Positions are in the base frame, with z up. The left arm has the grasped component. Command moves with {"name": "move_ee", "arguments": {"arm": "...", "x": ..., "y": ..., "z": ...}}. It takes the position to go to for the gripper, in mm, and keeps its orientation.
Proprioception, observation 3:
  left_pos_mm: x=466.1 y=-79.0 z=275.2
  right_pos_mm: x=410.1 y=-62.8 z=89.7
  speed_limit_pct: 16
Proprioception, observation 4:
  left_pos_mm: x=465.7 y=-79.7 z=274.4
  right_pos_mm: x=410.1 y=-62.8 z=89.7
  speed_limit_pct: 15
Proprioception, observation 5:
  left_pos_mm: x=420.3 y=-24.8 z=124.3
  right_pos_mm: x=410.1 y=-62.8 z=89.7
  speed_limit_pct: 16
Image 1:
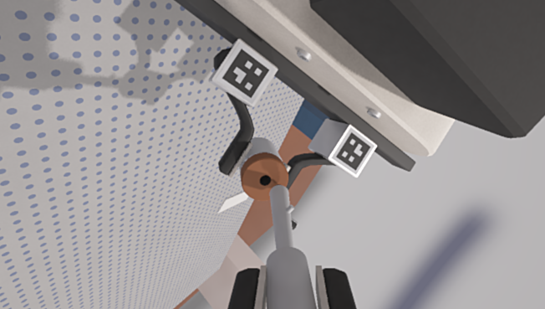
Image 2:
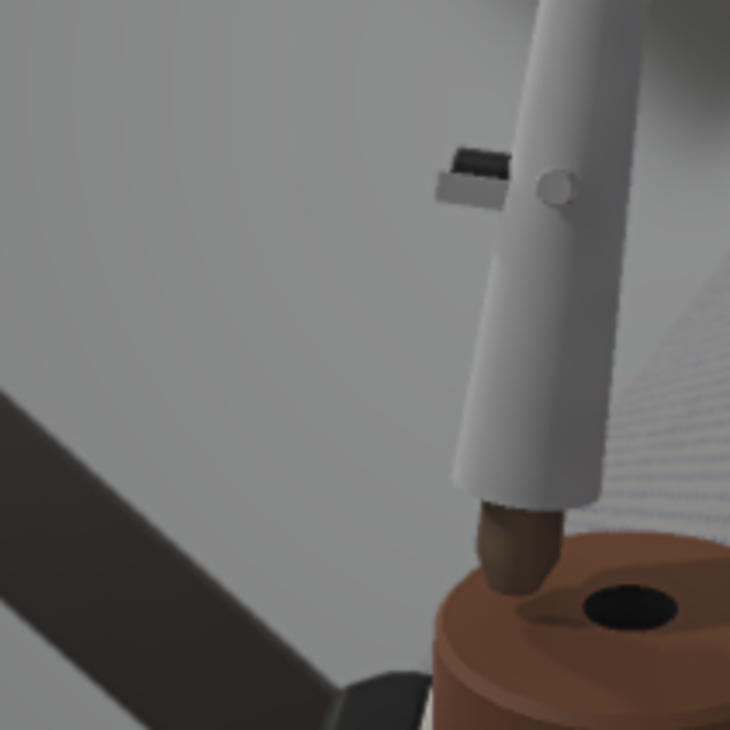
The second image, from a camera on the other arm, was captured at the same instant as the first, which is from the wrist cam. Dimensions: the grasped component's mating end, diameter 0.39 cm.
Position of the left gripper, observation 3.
x=466.1 y=-79.0 z=275.2
